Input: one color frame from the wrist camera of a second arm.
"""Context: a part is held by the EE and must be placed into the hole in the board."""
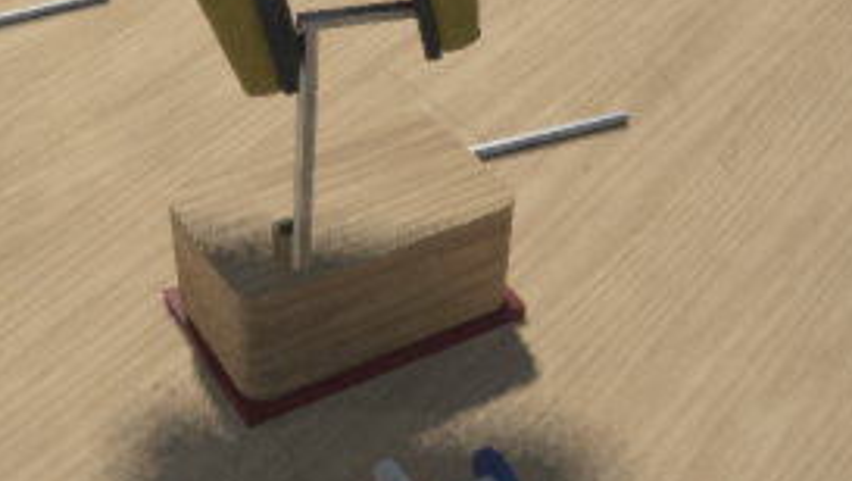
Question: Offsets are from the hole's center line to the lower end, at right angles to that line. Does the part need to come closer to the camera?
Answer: No.
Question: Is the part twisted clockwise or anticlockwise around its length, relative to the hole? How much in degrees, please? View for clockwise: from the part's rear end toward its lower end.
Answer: Can't tell exactly from this view: probably between 48° clockwise and 12° anticlockwise. I'd look again from closer, or from another side.
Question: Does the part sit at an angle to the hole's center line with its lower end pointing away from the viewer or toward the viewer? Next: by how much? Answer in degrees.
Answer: 2° toward
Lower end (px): (301, 265)
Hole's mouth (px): (290, 228)
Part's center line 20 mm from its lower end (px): (304, 162)
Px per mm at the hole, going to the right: 6.1
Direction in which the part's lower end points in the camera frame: [0.02, 0.78, 0.62]
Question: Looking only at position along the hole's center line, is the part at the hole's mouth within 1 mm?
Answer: Yes
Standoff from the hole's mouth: 0 mm
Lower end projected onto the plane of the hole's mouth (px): (301, 266)
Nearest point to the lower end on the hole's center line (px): (290, 227)
